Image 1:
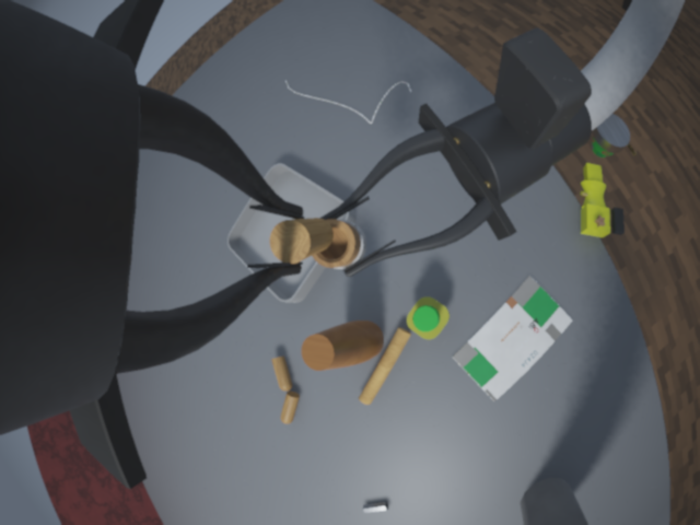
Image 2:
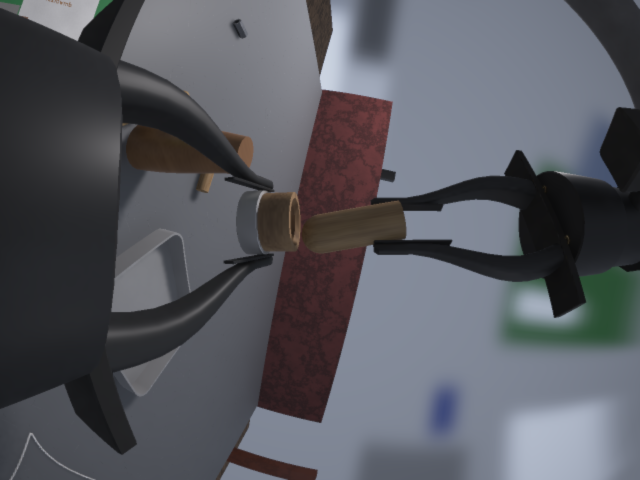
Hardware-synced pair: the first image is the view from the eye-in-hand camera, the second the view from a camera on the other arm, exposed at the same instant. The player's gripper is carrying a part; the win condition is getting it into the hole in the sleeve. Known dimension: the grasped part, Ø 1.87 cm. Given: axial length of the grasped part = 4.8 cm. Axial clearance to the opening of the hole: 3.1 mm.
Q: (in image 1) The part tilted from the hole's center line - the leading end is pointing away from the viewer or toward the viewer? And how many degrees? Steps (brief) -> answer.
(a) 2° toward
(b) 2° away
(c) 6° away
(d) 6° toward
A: Leading end at x=321, y=233
30 mm back along its center line: x=303, y=238
If it were straight, that would be at x=298, y=229
The difference has a component of 6.2 px toward the viewer
At about 1.86 px/mm, that's 6.2 / 1.86 = 3.3 mm
Its back end leans asin(3.3 / 30) = 6° that way, so its leading end points away from the viewer
Final answer: c
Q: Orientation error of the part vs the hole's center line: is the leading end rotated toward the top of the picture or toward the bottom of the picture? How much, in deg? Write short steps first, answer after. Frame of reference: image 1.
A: Leading end at x=321, y=233
30 mm back along its center line: x=303, y=238
If it were straight, that would be at x=298, y=229
The difference has a component of 7.6 px toward the bottom of the picture
At about 2.08 px/mm, that's 7.6 / 2.08 = 3.7 mm
Its back end leans asin(3.7 / 30) = 7° that way, so its leading end points toward the top of the picture
Final answer: 7° up
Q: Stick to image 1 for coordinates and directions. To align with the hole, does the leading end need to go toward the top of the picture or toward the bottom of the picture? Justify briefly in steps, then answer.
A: Leading end at x=321, y=233, hole at x=331, y=243
Gap along the axis ≈ 3.1 mm
Pushed straight in, it lands at x=323, y=233
Its miss has a component of 8.4 px toward the top of the picture
Scale that way ≈ 1.71 px/mm
Offset = 8.4 / 1.71 = 4.9 mm
Final answer: Down
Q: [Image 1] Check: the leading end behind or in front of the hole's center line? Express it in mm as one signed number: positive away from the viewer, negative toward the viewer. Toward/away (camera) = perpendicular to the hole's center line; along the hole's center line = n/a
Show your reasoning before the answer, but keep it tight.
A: Image 1: leading end at x=321, y=233, hole at x=331, y=243
Image 2: leading end at x=302, y=237, hole at x=295, y=221
Let g be the gap along the axis, d the offset away from image 1's camera, and s the offset downward in image 1
s ≈ -4.9 mm
In image 1 it looks 6.2 mm out along the axis: 0.34 g + 0.94 d + 0.04 s = 6.2
In image 2 it looks 3.3 mm out along the axis: 0.98 g + 0.14 d + 0.13 s = 3.3
Solving: g = 3.2 mm, d = 5.6 mm
Final answer: 5.6
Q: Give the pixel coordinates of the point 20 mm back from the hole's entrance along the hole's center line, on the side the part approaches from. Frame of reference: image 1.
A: x=318, y=242
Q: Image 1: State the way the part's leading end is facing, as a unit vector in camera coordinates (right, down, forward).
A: [0.19, -0.17, 0.97]
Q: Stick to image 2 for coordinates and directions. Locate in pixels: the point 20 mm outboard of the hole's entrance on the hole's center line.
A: x=337, y=221
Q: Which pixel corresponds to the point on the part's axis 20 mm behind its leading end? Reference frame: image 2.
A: x=343, y=229
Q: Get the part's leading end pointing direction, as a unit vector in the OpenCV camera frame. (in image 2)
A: [-0.98, 0.17, 0.11]
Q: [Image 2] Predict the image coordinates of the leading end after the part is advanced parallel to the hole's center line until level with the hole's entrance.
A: x=296, y=237
